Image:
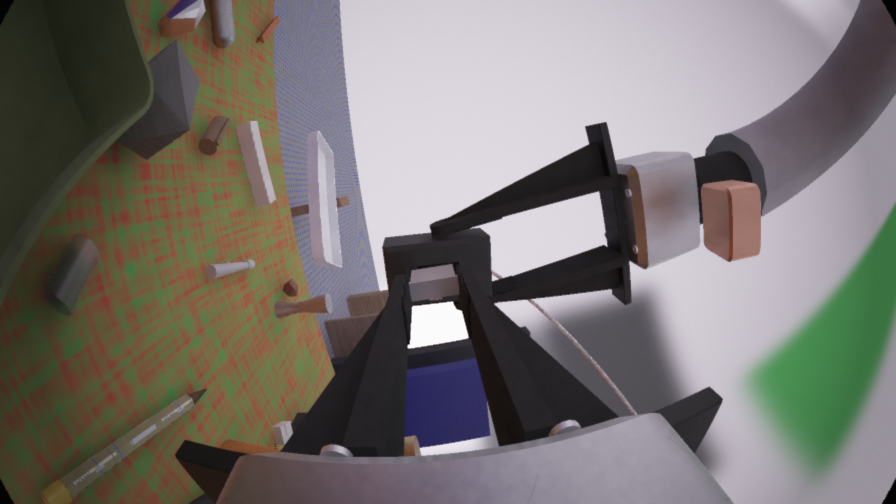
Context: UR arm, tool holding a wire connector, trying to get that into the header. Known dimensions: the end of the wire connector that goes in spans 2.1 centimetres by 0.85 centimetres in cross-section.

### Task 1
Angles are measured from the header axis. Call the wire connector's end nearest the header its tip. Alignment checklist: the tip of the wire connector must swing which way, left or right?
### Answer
left
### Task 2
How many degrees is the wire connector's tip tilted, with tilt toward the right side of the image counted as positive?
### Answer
3°
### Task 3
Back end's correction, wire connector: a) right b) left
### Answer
a
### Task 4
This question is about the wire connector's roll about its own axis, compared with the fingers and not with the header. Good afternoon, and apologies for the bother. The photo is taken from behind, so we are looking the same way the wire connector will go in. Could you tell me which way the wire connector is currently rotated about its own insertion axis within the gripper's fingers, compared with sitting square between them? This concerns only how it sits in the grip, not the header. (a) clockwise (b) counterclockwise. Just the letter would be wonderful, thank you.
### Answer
b
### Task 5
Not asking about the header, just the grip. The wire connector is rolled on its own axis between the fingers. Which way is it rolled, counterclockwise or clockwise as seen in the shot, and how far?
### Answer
Counterclockwise, 4°
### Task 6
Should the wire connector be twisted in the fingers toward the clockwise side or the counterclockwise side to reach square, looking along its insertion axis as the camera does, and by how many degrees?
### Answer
the clockwise side, 4 degrees
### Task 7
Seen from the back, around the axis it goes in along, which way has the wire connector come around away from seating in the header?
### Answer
Counterclockwise
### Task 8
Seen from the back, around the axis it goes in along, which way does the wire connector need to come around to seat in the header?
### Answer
Clockwise
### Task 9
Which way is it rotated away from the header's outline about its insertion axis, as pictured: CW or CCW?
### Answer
CCW
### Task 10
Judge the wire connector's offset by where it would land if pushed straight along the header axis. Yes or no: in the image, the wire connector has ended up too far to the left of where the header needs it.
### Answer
Yes
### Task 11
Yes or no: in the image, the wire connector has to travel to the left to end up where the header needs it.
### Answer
No
